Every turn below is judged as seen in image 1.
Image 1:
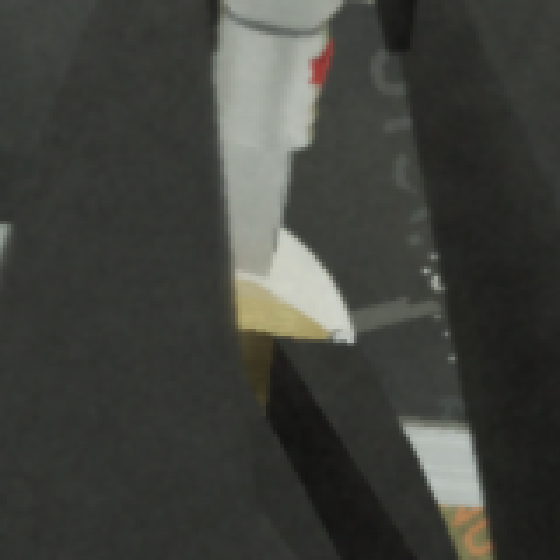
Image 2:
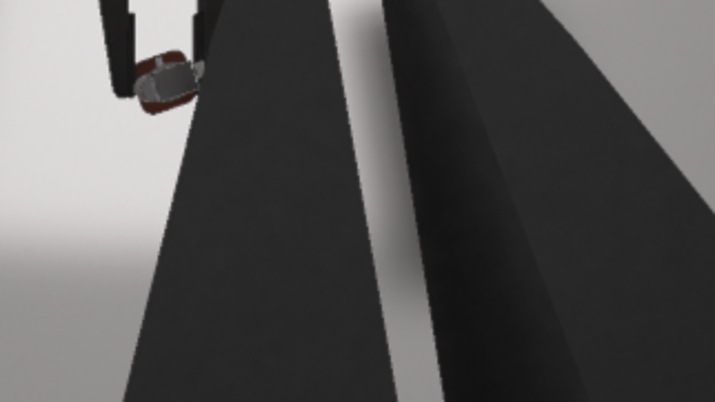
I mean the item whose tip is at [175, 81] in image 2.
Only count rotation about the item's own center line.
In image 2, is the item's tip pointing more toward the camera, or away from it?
toward
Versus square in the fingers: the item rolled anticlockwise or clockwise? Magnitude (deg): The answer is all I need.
clockwise, 17°
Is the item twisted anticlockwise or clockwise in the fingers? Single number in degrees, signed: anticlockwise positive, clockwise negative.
-17
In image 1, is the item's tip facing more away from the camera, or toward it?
away
